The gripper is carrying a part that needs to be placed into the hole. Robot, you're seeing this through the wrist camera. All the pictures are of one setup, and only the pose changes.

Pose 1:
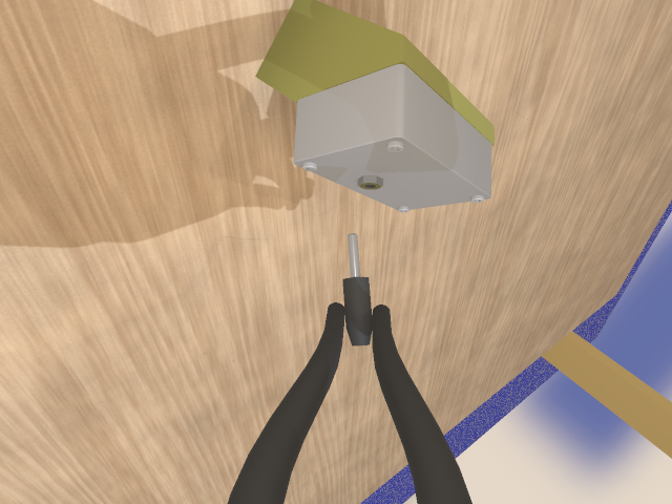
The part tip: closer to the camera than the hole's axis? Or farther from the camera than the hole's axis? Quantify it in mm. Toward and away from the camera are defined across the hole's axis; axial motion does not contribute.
closer, 7.6 mm

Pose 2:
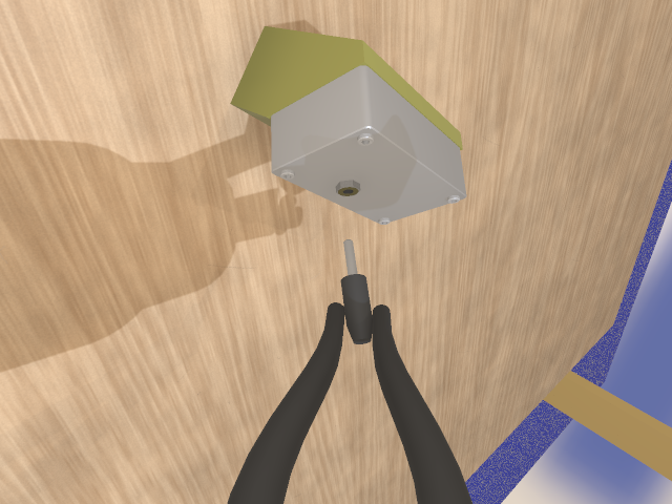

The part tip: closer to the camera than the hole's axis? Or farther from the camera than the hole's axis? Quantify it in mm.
closer, 0.9 mm

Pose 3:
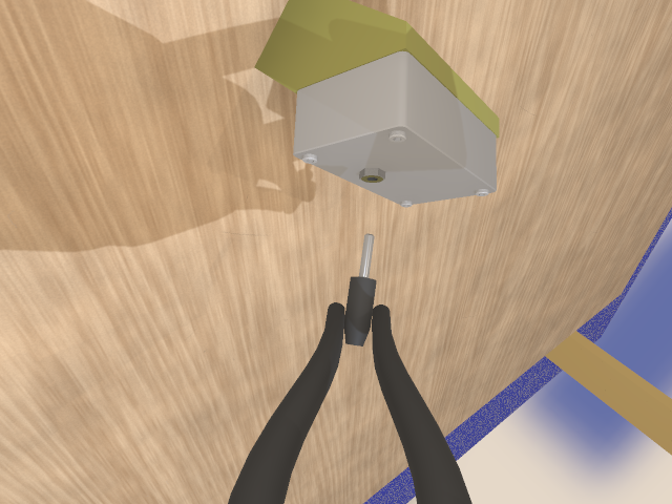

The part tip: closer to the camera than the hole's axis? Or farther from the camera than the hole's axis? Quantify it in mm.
closer, 2.2 mm

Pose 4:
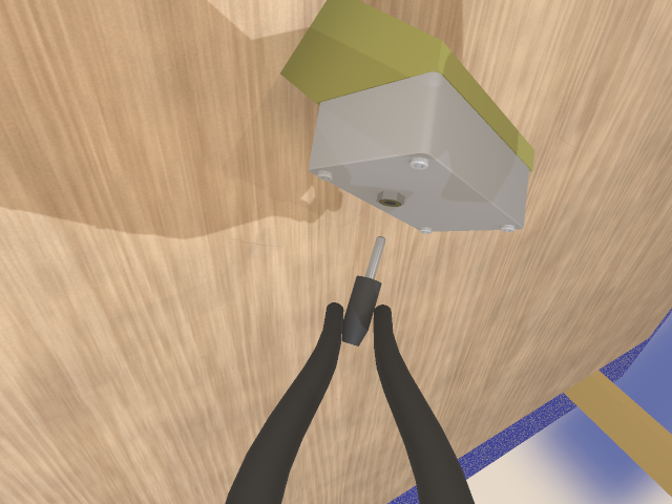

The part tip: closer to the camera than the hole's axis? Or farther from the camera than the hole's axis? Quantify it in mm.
farther, 8.7 mm

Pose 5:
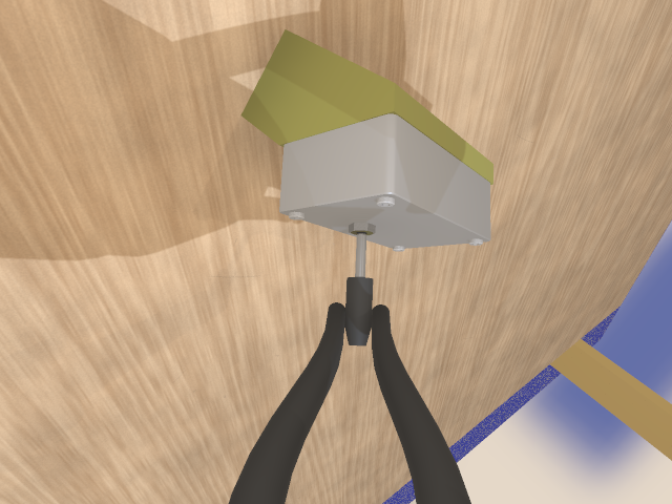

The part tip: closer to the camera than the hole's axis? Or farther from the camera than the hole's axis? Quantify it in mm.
0.0 mm

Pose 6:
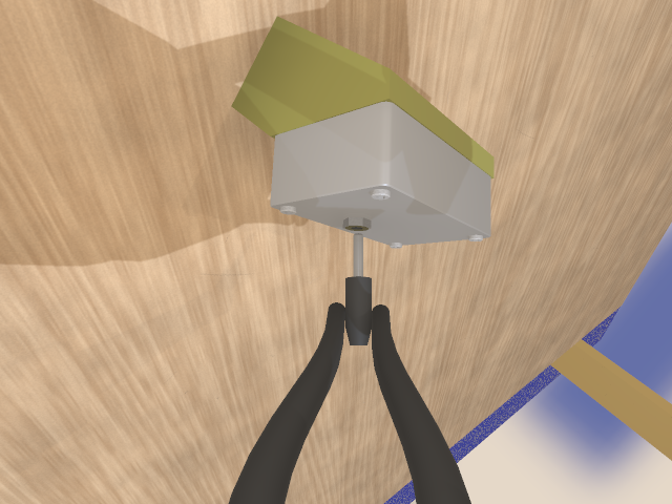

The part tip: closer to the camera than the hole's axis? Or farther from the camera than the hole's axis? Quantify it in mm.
farther, 8.8 mm

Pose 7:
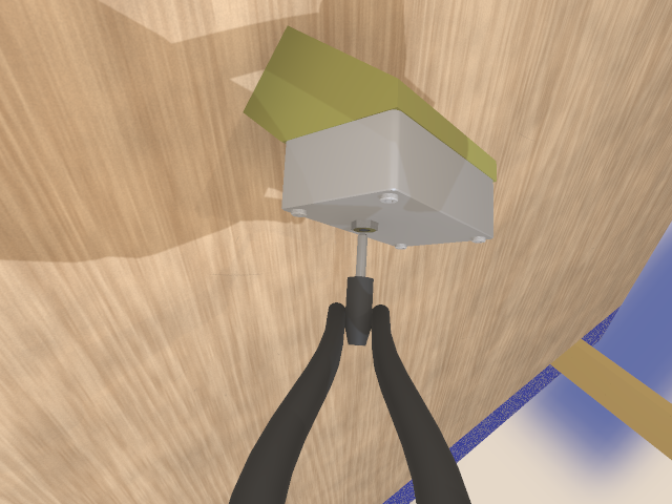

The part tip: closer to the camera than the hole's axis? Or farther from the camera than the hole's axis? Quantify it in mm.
farther, 2.3 mm

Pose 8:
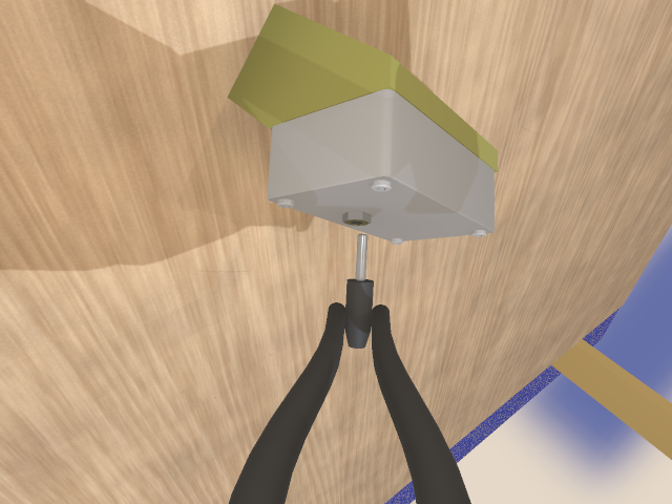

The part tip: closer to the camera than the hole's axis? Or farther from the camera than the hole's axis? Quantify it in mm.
farther, 5.7 mm
